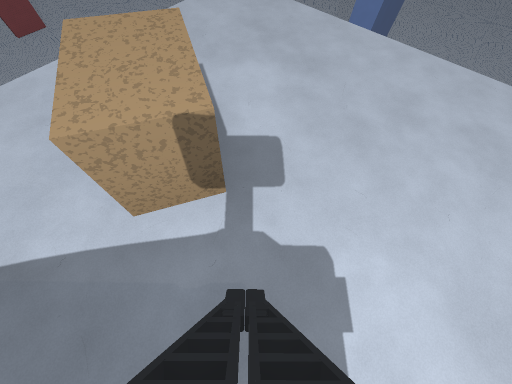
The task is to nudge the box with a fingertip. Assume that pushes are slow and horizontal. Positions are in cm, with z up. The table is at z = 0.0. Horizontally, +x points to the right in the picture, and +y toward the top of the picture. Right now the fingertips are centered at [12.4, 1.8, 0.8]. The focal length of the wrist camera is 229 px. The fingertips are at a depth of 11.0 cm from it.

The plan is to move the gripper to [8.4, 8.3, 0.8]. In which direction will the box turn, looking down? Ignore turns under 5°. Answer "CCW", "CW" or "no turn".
no turn

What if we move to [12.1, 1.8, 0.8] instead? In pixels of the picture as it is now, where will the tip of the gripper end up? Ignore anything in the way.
[238, 296]
